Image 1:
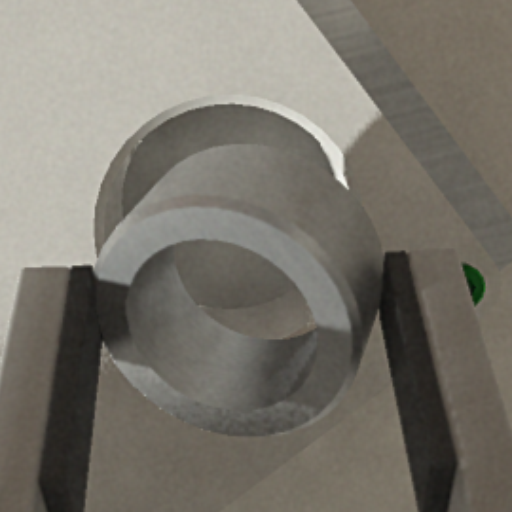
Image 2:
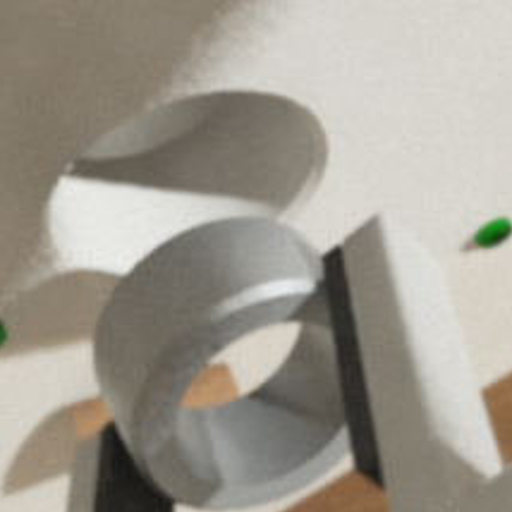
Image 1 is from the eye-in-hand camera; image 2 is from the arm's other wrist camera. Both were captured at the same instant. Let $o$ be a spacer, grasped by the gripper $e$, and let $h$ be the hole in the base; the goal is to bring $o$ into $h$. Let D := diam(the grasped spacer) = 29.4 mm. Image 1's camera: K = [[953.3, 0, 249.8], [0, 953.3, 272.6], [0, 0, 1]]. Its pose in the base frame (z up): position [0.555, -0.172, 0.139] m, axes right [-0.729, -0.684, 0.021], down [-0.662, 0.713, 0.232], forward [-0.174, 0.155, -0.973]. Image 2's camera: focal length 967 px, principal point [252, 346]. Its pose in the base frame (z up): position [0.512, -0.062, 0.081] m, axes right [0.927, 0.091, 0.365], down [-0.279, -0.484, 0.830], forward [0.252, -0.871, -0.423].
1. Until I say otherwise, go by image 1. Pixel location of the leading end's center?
[258, 263]
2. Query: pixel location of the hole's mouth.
[230, 232]
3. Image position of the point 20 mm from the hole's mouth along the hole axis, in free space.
[230, 266]
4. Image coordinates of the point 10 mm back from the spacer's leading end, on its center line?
[231, 308]
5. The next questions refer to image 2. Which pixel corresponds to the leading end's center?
[218, 333]
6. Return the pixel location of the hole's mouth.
[189, 201]
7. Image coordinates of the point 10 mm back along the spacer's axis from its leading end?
[254, 385]
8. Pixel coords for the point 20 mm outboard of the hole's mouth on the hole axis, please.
[251, 340]
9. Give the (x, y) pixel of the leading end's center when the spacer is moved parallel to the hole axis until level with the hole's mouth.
[169, 216]
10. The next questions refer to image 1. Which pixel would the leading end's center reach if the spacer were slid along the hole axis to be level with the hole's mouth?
[254, 235]
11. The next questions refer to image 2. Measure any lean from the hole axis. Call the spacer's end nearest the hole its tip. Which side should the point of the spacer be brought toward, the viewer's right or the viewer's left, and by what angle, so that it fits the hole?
The viewer's right, 8.1°
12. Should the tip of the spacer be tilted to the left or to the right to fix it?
The tip should be tilted to the right.
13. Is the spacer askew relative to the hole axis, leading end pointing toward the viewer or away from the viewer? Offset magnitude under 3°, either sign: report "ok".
away
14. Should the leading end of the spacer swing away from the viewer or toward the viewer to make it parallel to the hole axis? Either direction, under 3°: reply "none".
toward
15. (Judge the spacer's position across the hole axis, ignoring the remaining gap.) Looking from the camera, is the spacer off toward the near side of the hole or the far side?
Far side
